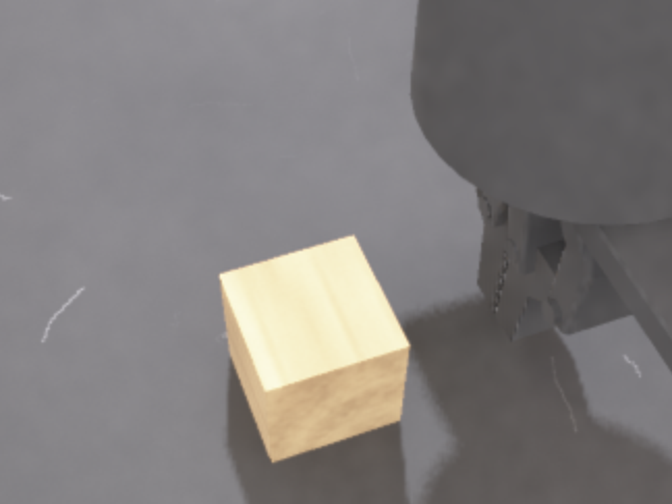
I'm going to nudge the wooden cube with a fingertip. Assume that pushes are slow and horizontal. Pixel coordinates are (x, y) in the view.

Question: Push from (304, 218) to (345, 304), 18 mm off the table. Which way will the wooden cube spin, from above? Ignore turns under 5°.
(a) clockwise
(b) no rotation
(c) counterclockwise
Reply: a
